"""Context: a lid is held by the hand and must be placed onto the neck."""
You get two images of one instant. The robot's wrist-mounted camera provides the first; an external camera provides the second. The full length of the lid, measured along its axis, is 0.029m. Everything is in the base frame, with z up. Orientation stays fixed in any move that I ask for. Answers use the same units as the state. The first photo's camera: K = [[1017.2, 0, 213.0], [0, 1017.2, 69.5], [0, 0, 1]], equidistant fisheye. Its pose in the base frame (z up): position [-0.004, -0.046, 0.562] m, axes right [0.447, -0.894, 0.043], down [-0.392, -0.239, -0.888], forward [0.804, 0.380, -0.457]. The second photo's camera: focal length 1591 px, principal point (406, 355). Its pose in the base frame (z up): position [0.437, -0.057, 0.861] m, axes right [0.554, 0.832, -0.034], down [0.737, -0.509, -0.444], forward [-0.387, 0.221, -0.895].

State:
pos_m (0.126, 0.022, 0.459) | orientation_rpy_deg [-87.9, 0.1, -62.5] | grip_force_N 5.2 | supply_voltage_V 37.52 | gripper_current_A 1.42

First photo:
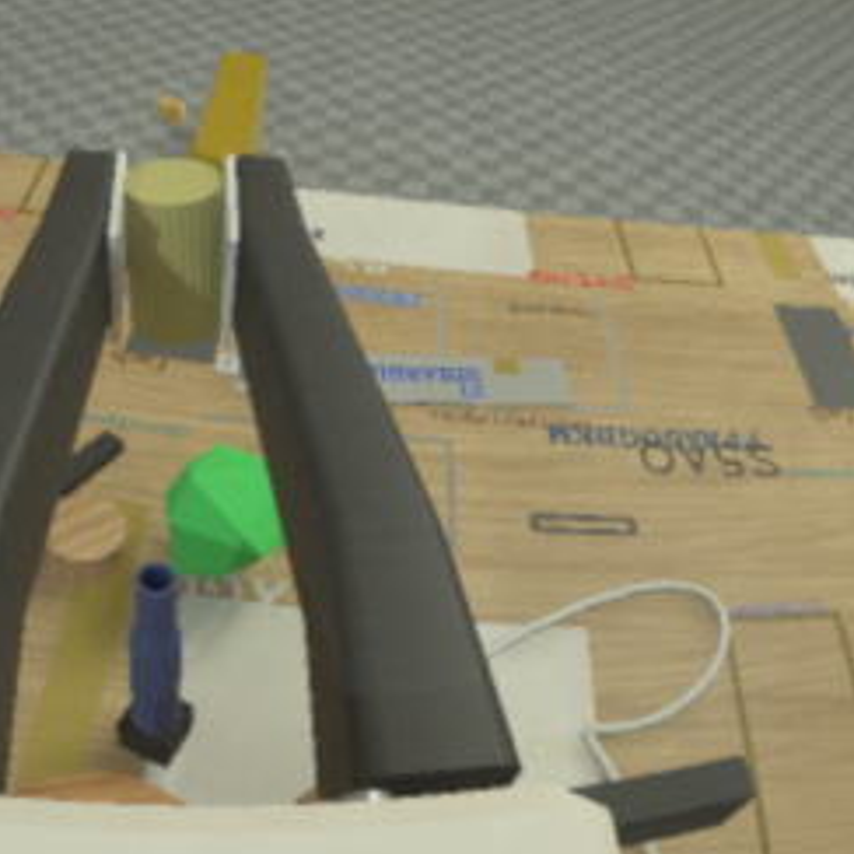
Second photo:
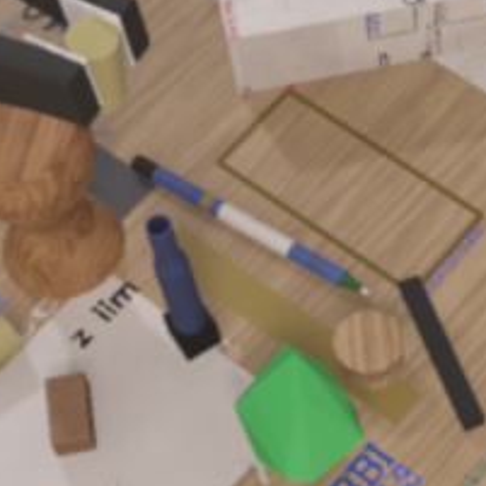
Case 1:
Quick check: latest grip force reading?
5.2 N

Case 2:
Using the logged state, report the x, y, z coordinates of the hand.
(0.126, 0.022, 0.459)

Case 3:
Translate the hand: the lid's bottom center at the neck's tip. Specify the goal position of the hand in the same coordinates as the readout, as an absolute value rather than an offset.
(0.126, 0.026, 0.372)
